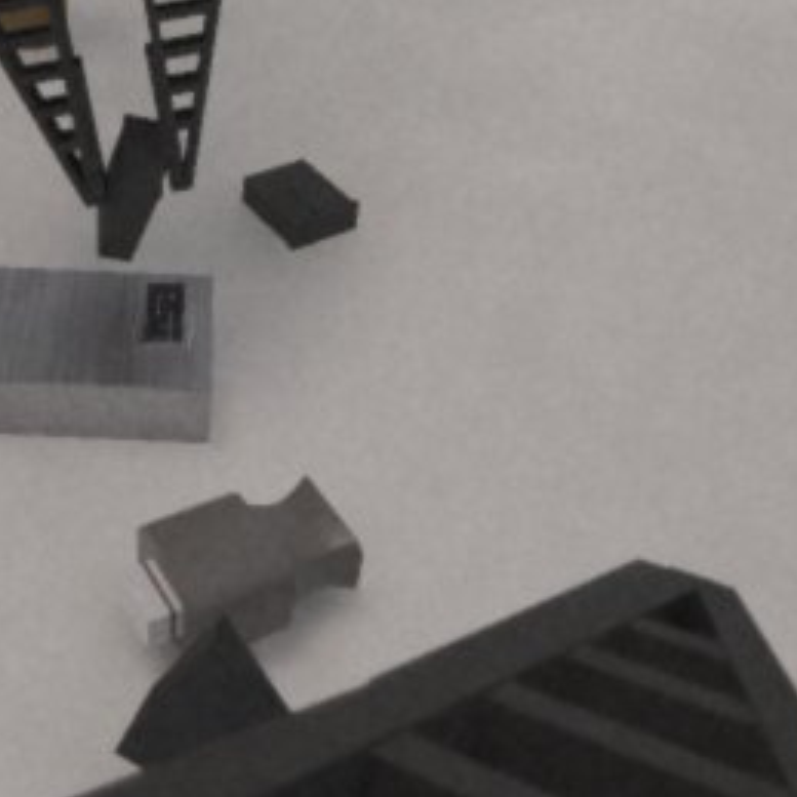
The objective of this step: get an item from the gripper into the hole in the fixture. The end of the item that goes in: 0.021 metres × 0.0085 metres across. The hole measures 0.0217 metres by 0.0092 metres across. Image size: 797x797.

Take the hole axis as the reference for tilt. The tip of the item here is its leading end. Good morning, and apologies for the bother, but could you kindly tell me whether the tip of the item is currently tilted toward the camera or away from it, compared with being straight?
Away
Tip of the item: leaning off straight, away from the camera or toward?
Away
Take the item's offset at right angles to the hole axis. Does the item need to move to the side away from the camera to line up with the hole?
No
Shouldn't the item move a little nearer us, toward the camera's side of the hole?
Yes
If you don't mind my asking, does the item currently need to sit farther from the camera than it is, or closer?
closer
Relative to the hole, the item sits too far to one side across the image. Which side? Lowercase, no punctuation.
left
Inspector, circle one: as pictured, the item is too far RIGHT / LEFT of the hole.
Left
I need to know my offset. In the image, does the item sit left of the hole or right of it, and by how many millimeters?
Left of it, 12.2 mm
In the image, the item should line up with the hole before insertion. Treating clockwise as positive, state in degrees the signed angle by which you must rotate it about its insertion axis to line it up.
+6°
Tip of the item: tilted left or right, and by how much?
Left by 16°
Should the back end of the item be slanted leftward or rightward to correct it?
It should be slanted leftward.
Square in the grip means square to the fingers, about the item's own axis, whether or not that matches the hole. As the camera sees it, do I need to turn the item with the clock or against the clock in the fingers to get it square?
against
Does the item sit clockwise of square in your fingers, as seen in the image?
Yes
